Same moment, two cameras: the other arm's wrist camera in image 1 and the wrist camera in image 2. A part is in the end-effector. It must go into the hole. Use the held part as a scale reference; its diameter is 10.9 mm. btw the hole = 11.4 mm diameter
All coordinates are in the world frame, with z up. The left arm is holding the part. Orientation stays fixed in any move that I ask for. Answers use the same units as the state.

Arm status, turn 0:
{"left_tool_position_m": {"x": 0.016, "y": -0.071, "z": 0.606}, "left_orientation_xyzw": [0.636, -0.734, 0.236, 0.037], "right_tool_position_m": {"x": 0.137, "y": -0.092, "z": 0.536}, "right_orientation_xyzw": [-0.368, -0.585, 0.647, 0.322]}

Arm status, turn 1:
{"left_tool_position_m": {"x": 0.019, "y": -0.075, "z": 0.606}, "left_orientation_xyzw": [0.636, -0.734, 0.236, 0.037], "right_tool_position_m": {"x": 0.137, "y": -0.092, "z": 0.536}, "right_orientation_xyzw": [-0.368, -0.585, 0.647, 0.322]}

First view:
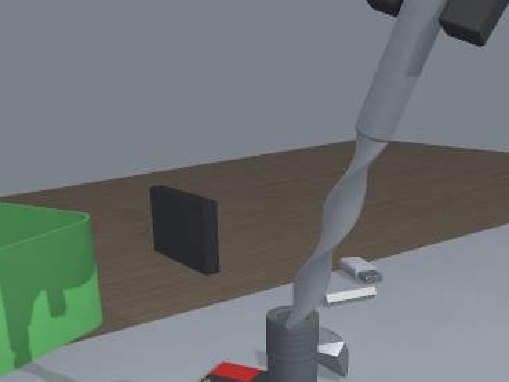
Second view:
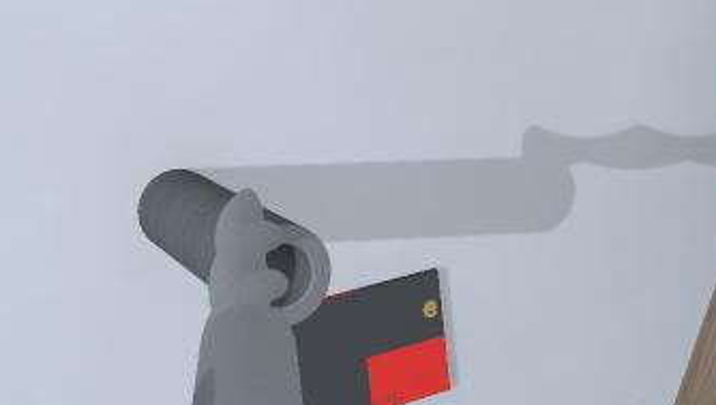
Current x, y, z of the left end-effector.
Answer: {"x": 0.019, "y": -0.075, "z": 0.606}
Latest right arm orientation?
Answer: [-0.368, -0.585, 0.647, 0.322]
